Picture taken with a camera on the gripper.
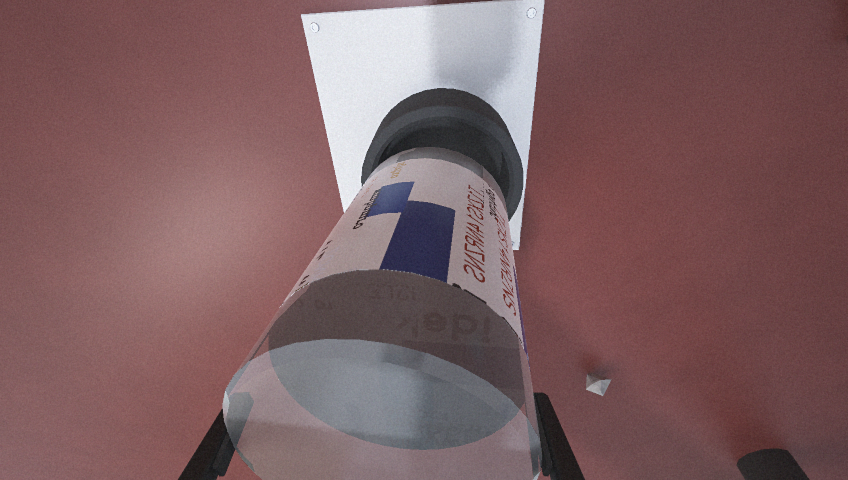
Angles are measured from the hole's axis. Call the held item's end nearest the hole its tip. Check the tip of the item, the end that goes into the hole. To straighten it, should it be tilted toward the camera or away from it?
Toward the camera
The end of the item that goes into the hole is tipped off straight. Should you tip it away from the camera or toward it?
toward
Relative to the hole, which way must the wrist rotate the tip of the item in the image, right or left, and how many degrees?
Left, 4.7 degrees
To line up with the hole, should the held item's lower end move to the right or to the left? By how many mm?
4.0 mm right
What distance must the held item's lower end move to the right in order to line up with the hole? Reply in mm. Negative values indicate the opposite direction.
4.0
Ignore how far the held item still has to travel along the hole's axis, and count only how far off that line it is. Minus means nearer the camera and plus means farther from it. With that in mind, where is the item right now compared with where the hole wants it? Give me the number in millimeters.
+2.2 mm
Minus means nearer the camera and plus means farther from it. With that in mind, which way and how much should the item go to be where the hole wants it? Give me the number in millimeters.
-2.2 mm
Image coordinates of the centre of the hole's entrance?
(441, 188)
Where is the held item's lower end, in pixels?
(432, 217)
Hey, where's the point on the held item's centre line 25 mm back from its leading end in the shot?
(424, 248)
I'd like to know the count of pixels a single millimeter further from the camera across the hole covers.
1.8
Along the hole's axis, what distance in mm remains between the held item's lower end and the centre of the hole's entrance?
23.6 mm
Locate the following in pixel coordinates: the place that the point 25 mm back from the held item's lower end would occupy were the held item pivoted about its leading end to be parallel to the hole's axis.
(430, 251)
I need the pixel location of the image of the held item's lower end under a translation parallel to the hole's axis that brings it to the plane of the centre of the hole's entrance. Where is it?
(433, 192)
